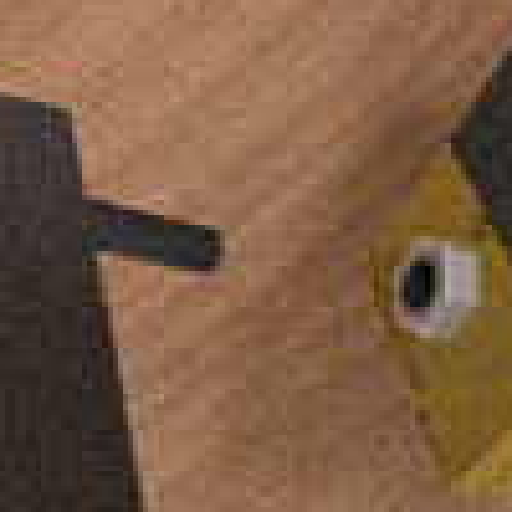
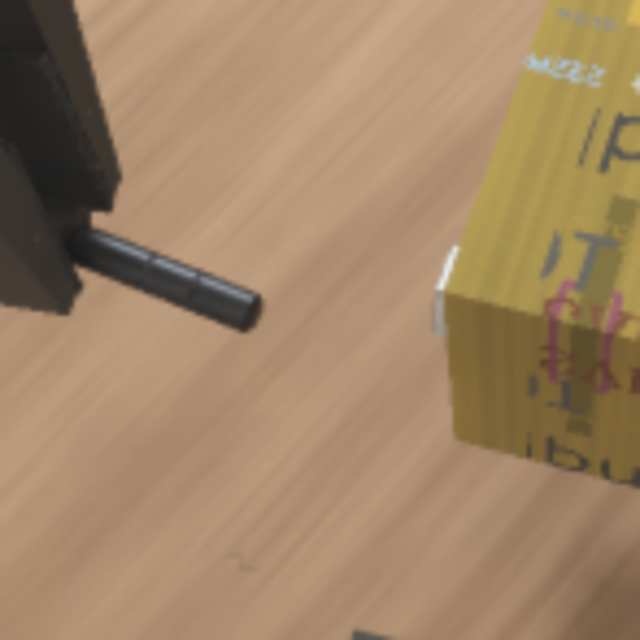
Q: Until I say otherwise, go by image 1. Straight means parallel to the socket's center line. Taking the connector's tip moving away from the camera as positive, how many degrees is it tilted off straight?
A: 8°
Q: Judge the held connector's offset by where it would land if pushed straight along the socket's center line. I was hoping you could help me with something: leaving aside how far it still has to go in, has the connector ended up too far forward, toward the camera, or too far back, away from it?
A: back
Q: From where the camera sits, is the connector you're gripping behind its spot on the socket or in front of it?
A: Behind
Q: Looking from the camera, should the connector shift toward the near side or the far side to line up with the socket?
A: Near side
